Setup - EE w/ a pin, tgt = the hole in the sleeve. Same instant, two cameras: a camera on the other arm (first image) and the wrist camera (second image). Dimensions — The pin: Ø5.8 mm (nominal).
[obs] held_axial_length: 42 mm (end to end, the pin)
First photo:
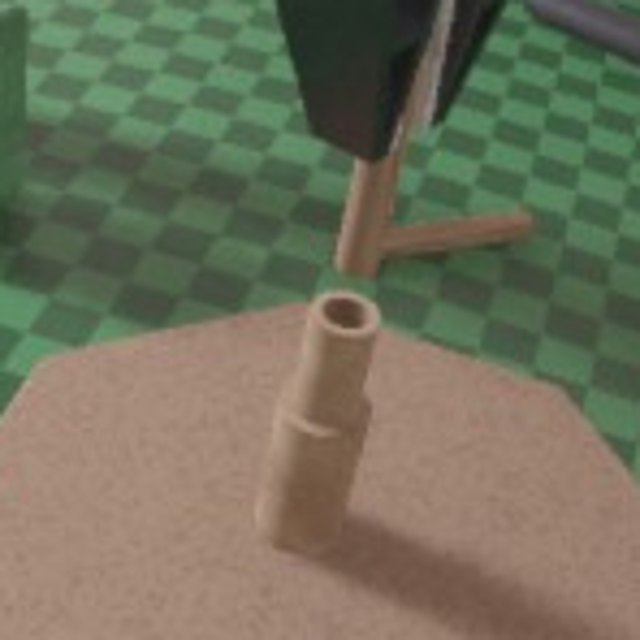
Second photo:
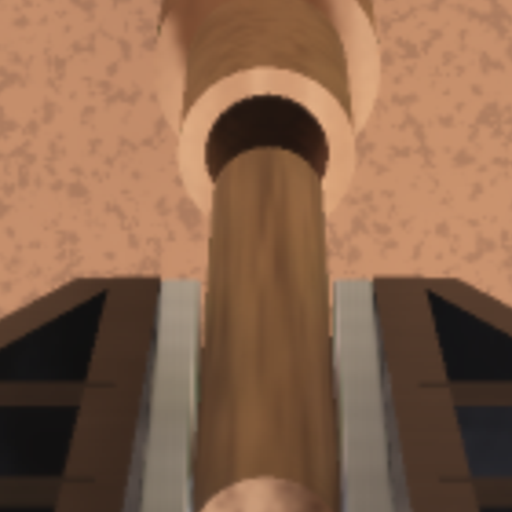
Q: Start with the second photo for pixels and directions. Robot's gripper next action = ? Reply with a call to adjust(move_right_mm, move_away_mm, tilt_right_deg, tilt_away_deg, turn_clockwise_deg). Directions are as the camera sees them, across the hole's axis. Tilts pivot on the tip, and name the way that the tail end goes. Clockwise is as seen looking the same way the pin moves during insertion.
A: adjust(-0.1, 0.0, 0, 0, 0)
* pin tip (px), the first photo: (356, 266)
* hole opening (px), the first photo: (345, 313)
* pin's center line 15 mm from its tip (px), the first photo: (377, 173)
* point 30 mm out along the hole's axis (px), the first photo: (386, 127)
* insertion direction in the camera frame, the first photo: [-0.05, 0.66, 0.75]
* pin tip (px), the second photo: (267, 201)
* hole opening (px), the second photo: (266, 153)
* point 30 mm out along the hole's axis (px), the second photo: (266, 358)
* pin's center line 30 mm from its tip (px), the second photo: (267, 427)
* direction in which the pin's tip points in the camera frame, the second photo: [0.00, -0.18, 0.98]
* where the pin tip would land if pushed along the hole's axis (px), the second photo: (267, 153)
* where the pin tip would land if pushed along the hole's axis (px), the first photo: (345, 313)
